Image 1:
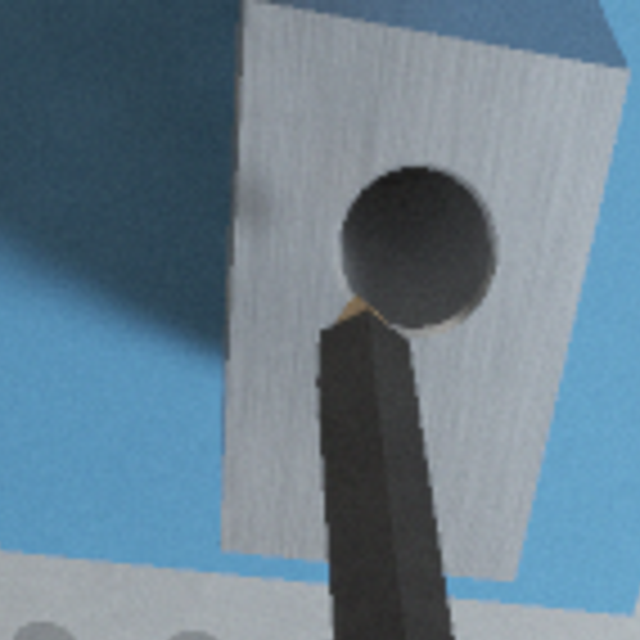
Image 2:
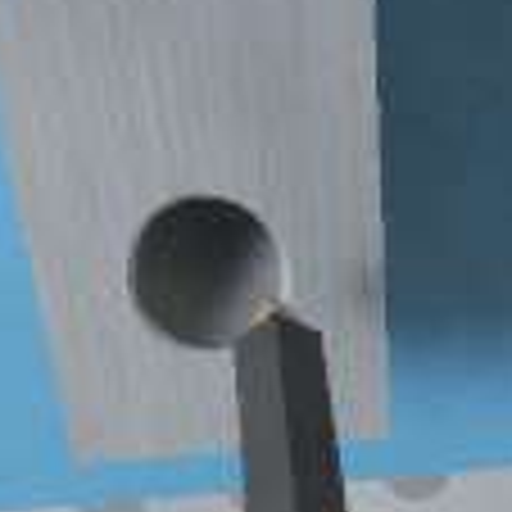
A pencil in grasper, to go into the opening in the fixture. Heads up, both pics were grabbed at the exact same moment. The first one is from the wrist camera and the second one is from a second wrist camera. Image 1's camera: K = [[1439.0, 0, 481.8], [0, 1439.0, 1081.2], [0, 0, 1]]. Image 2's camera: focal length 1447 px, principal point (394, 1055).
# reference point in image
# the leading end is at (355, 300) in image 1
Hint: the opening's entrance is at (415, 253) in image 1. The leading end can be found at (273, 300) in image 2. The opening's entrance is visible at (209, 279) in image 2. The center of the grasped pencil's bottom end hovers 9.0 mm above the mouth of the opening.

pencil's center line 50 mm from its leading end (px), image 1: (388, 601)
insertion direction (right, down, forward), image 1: [-0.10, -0.79, 0.61]
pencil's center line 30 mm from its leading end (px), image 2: (291, 465)
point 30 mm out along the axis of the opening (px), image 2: (217, 433)
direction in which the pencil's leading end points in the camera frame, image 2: [-0.10, -0.79, 0.61]
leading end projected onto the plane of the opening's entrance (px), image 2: (269, 259)
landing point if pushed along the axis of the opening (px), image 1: (351, 260)
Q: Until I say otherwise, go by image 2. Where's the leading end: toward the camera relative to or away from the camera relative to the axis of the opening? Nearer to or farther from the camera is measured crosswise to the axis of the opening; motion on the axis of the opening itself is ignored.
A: toward
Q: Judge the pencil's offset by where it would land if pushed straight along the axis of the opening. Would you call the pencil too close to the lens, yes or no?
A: Yes
